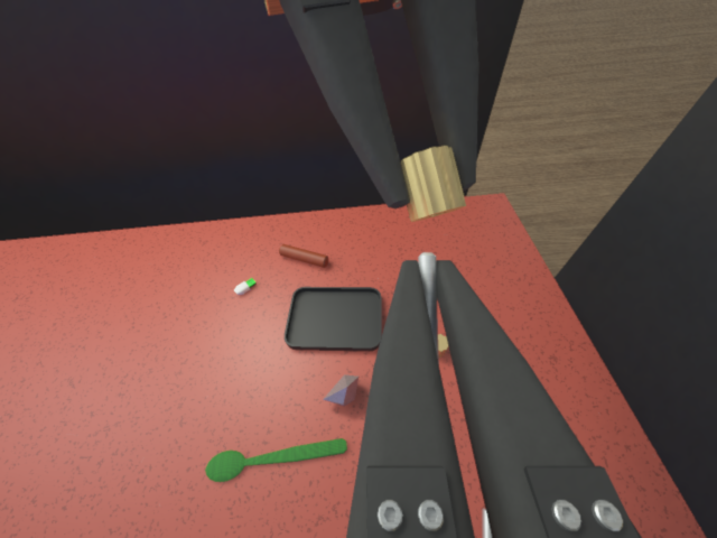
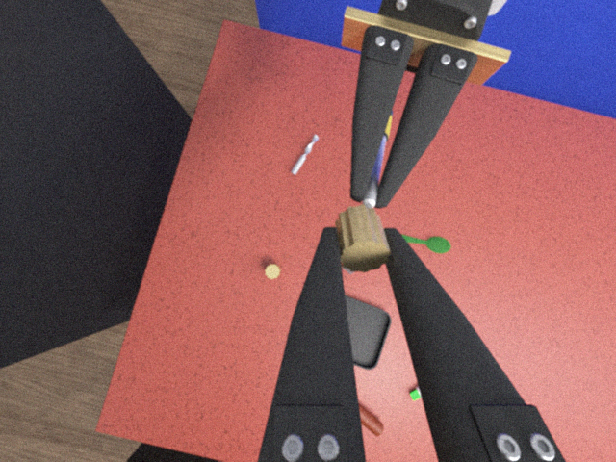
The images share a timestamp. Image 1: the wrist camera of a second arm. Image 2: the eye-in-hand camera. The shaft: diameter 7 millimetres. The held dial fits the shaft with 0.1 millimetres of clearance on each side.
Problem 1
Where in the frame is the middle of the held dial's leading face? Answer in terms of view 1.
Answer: (437, 214)

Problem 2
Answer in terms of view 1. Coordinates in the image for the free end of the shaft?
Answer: (427, 253)

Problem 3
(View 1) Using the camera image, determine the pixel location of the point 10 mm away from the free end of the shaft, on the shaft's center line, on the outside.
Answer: (426, 229)

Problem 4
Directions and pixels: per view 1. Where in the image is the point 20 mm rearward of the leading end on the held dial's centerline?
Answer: (425, 165)

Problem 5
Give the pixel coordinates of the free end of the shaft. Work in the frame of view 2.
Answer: (368, 205)

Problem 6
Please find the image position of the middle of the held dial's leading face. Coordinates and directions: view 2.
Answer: (357, 221)

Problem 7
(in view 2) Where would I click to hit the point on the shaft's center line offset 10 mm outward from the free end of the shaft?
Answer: (365, 218)

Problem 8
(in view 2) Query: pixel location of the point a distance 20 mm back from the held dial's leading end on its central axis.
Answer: (363, 252)

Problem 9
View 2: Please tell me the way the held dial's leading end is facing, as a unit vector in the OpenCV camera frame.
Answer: [-0.01, -0.71, 0.71]

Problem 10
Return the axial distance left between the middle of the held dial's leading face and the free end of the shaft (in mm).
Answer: 15.6 mm

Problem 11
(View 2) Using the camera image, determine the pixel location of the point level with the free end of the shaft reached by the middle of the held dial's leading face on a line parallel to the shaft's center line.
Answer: (361, 201)

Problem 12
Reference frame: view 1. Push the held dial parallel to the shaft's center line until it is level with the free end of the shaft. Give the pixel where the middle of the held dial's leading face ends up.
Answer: (438, 252)

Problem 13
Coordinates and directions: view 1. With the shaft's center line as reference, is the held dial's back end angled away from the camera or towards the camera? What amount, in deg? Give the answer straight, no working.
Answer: Towards, 12°

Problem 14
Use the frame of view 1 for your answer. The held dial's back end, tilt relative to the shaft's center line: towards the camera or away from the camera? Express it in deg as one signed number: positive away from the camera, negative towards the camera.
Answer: -12

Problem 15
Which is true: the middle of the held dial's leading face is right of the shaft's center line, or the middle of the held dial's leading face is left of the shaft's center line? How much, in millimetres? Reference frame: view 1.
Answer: Right, 4.6 mm

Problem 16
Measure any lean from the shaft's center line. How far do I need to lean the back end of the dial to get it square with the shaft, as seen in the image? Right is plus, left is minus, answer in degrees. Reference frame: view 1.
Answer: 13°

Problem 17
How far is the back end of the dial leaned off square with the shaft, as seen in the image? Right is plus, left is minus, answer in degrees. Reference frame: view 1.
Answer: -13°

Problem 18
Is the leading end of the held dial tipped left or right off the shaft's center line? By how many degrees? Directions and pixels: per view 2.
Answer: Left, 16°

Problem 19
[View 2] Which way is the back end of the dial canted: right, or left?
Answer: It's canted right.
